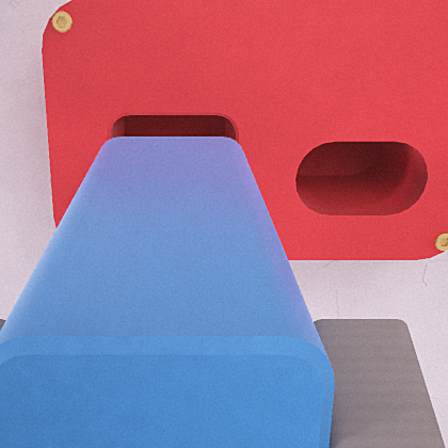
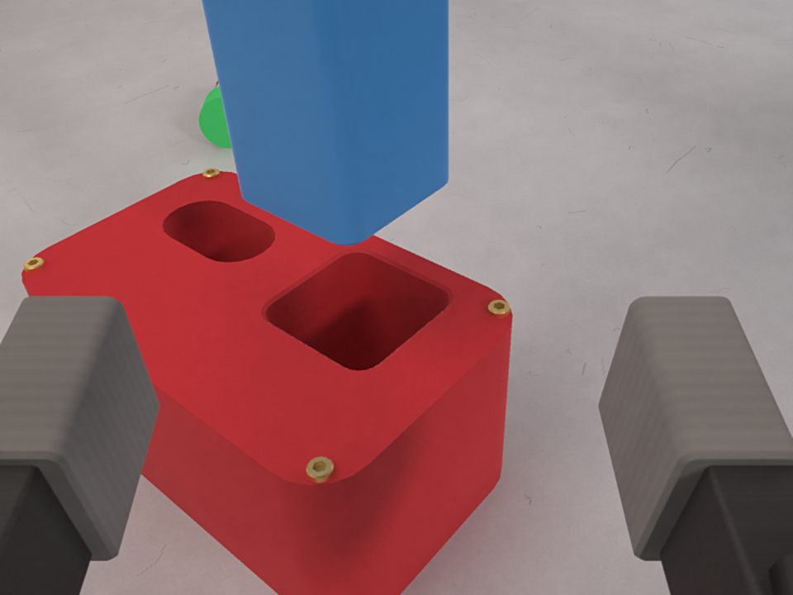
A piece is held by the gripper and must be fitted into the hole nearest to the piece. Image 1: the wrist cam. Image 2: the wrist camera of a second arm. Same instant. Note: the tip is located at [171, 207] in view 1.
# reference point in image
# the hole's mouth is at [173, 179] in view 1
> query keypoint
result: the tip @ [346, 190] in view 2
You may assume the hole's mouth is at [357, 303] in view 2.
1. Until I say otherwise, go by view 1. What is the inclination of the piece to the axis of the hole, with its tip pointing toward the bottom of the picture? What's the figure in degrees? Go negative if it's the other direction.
0
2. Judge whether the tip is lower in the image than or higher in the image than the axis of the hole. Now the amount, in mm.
0 mm
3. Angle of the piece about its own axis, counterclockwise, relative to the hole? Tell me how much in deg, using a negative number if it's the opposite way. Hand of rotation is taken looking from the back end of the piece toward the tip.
0
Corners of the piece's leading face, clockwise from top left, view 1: [103, 141], [239, 141], [235, 269], [108, 269]
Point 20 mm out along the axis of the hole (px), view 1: [172, 198]
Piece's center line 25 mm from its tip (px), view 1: [170, 241]
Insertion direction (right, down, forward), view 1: [0.00, -0.40, 0.92]
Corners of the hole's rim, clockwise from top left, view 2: [255, 311], [354, 245], [458, 294], [362, 375]
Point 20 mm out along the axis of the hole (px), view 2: [349, 227]
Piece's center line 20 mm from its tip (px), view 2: [336, 93]
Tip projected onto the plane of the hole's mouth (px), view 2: [357, 303]
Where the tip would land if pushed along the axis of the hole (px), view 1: [173, 179]
